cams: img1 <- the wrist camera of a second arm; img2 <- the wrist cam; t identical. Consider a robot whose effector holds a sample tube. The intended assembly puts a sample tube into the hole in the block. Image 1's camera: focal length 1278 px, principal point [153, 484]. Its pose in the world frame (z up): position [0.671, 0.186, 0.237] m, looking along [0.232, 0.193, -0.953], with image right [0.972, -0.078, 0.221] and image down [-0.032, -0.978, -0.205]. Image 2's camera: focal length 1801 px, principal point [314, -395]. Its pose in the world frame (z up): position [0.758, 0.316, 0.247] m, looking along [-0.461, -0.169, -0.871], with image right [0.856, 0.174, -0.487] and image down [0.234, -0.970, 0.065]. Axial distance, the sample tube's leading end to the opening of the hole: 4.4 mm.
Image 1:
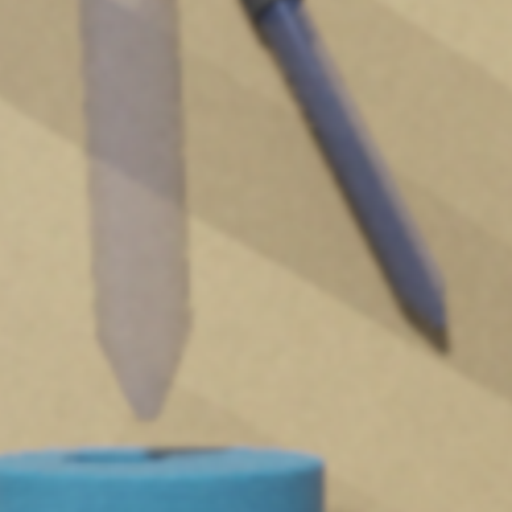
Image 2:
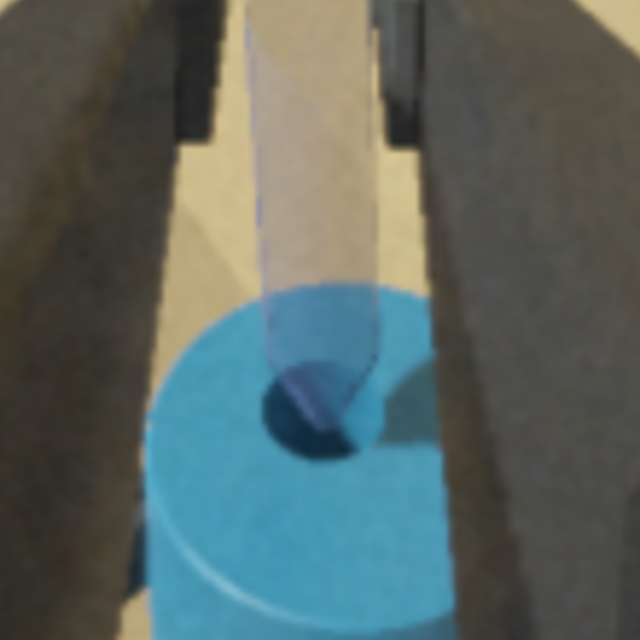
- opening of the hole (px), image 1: [115, 458]
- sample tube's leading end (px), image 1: [147, 418]
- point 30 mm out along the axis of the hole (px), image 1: [112, 176]
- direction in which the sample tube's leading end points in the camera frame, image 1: [0.05, 0.99, 0.14]
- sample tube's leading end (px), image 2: [326, 418]
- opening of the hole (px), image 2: [323, 409]
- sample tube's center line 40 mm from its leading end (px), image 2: [309, 62]
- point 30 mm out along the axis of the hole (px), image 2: [330, 159]
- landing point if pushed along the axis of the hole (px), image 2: [325, 453]
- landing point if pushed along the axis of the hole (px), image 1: [147, 460]

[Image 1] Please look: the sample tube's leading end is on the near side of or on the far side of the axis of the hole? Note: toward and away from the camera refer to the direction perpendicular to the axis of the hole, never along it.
near side

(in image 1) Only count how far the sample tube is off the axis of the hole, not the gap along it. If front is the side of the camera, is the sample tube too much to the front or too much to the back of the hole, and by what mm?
Too much to the front, 3 mm.

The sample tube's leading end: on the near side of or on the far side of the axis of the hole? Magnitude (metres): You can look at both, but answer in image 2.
near side, 0.005 m

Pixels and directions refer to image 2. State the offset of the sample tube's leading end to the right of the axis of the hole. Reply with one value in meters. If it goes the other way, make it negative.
0.000
